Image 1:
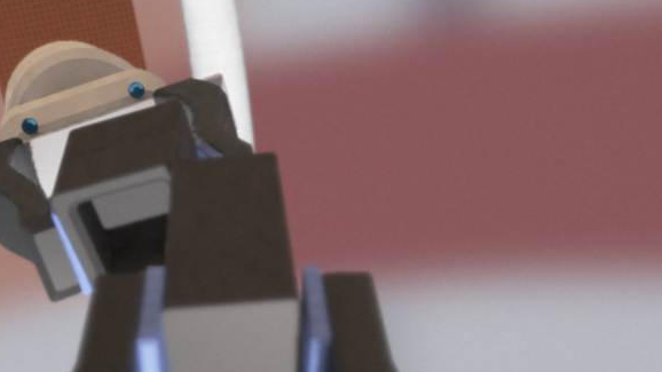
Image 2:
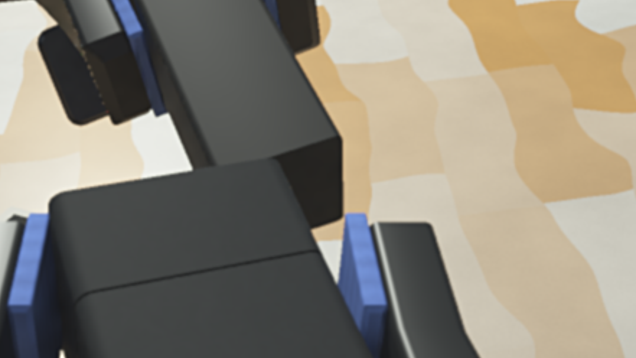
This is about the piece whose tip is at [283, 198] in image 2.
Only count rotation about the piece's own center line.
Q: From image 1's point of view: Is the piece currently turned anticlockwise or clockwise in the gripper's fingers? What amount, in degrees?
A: Anticlockwise, 4°
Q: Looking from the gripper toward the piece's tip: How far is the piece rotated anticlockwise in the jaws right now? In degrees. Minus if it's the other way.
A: 4
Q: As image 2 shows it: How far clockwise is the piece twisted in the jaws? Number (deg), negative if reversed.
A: 4
